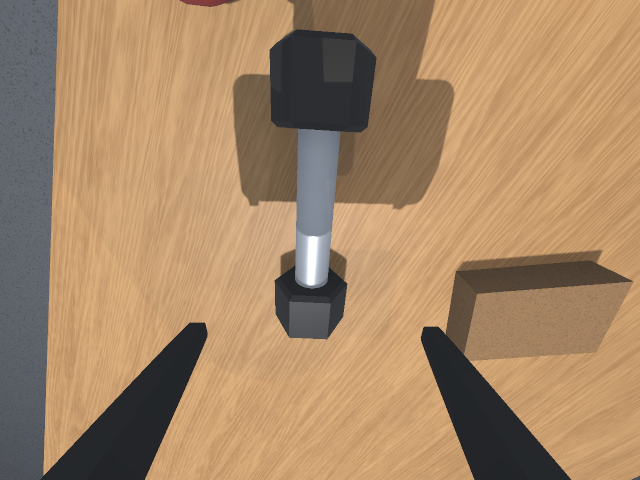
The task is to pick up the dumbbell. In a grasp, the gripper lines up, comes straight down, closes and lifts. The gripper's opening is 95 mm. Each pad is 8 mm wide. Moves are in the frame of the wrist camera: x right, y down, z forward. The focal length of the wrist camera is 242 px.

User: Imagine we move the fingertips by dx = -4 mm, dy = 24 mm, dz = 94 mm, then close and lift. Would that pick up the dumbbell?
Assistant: No
